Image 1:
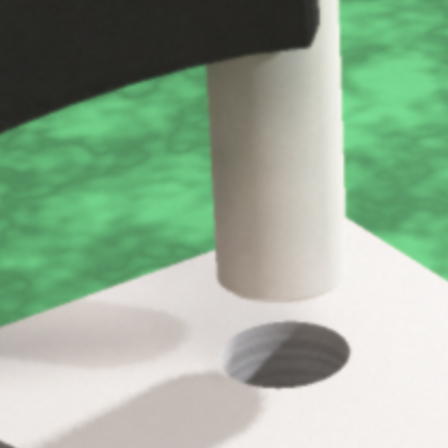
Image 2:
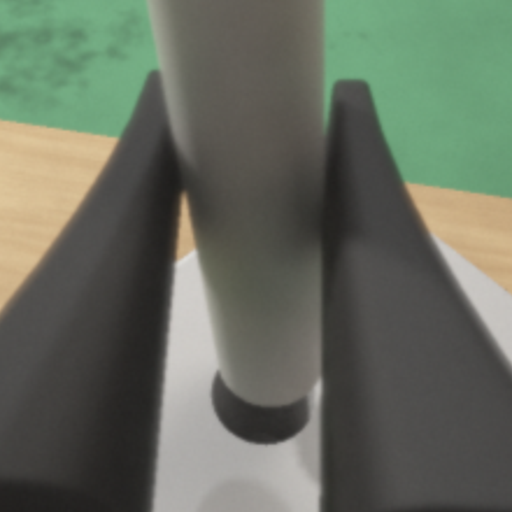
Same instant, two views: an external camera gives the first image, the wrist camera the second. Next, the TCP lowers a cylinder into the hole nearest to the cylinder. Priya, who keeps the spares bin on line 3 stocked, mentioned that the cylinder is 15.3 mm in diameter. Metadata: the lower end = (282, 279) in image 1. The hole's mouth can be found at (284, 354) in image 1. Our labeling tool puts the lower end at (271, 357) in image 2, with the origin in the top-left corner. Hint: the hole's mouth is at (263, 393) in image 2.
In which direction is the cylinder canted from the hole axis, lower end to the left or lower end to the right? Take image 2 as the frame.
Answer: right
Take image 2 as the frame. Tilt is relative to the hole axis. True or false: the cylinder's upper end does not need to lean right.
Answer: false
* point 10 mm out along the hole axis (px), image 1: (279, 280)
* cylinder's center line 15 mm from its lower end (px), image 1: (277, 160)
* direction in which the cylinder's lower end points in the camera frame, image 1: [0.04, 0.94, 0.34]
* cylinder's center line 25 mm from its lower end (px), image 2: (261, 257)
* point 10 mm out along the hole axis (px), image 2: (267, 361)
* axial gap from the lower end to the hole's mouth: 10.5 mm
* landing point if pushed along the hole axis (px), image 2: (267, 390)
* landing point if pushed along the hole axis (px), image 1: (287, 357)
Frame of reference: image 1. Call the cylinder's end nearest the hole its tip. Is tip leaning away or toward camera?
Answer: toward
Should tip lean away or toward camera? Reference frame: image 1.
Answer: away
